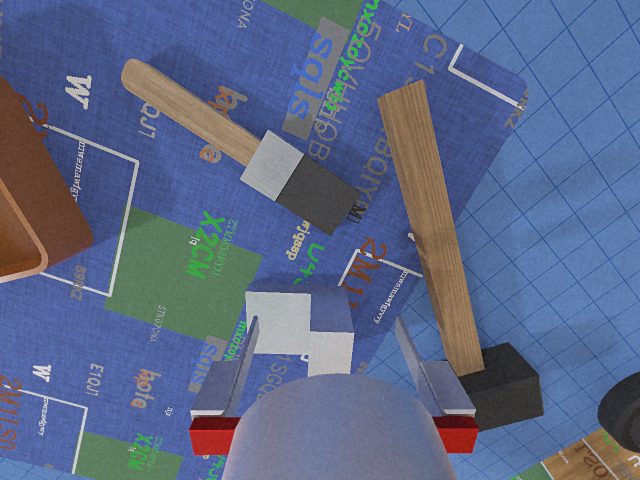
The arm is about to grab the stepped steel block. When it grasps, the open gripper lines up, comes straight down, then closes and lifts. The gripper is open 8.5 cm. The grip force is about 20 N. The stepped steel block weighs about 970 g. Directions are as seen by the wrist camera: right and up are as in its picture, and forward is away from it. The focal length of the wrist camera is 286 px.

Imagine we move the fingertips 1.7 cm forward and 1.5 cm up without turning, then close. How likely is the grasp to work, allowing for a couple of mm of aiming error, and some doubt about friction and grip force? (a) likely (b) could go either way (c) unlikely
c

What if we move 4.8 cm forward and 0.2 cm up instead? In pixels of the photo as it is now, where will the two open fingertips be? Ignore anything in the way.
(271, 304) and (379, 304)
